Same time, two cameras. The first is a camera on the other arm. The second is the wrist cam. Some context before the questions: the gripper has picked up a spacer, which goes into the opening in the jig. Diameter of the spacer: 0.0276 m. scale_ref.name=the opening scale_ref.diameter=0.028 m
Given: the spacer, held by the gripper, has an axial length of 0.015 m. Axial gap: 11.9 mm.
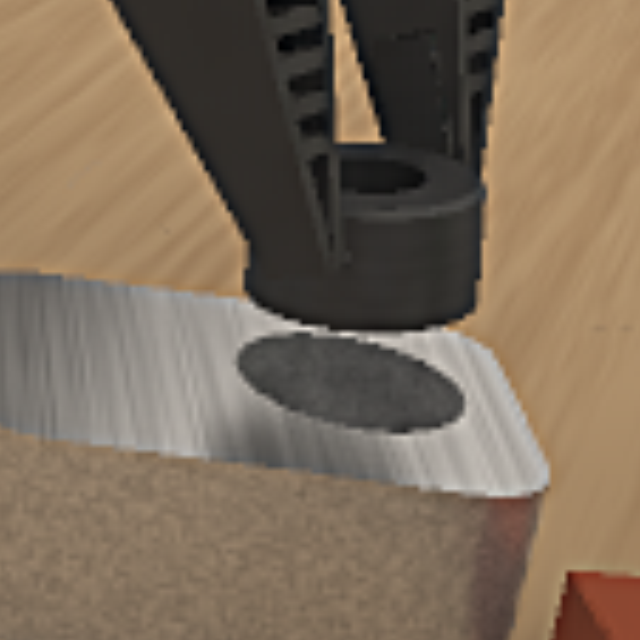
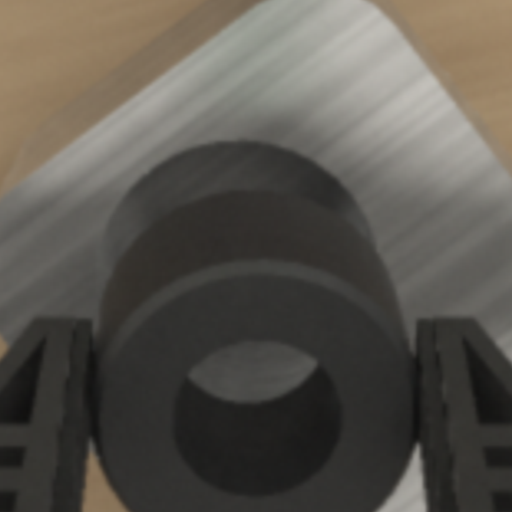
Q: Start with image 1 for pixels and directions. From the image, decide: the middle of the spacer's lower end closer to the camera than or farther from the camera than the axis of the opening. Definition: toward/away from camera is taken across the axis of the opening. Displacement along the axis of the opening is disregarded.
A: Closer
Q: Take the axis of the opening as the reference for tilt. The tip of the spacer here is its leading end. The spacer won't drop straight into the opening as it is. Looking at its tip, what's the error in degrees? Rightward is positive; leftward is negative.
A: +8°
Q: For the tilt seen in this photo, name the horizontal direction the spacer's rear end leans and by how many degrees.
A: Left, 8°
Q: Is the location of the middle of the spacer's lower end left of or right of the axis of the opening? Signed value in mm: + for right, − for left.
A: -1.0
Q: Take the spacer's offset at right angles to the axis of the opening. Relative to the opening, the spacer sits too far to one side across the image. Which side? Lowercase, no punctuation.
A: left
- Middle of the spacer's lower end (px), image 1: (360, 292)
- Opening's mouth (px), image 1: (350, 381)
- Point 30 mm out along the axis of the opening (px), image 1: (399, 150)
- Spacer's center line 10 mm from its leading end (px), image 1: (364, 212)
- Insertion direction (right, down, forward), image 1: [-0.11, 0.92, 0.36]
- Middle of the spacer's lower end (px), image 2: (249, 331)
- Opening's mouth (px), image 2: (238, 280)
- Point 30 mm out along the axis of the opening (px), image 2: (234, 407)
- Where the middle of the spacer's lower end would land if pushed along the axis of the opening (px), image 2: (249, 286)
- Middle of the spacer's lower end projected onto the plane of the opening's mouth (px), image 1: (341, 381)
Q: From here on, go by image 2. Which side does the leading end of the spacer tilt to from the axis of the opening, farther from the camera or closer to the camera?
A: Closer
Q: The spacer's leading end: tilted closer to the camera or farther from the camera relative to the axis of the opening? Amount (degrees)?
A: Closer, 7°
